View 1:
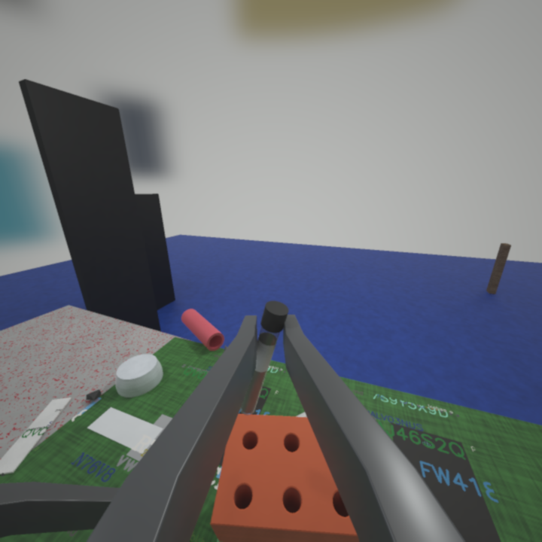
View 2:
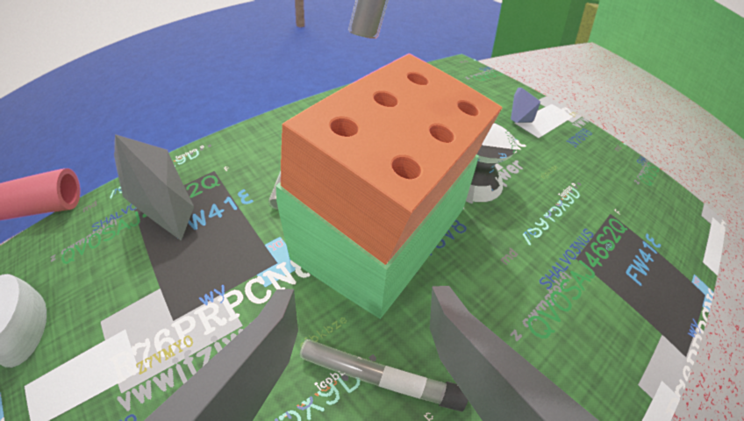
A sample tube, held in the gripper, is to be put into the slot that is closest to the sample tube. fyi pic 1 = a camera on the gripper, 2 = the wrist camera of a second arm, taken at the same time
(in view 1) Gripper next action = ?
Swing the sample tube's back end 16 deg left, pivoting on its tip. Move the sample tube 1.1 mm left and 0.8 mm closer to the camera. Then slide it straight in.
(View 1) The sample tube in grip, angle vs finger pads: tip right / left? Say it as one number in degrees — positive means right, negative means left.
-14
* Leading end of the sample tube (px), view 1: [246, 408]
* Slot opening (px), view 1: [250, 440]
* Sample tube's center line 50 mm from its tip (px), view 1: [262, 356]
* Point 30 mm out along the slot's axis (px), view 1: [247, 420]
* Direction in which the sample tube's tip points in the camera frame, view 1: [-0.24, 0.88, 0.41]
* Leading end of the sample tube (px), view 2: [362, 34]
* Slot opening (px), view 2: [344, 126]
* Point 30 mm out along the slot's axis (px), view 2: [356, 67]
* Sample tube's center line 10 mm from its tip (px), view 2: [369, 9]
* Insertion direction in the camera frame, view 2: [-0.20, 0.58, 0.79]
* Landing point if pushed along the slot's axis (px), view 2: [343, 124]
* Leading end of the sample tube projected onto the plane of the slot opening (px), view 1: [251, 438]
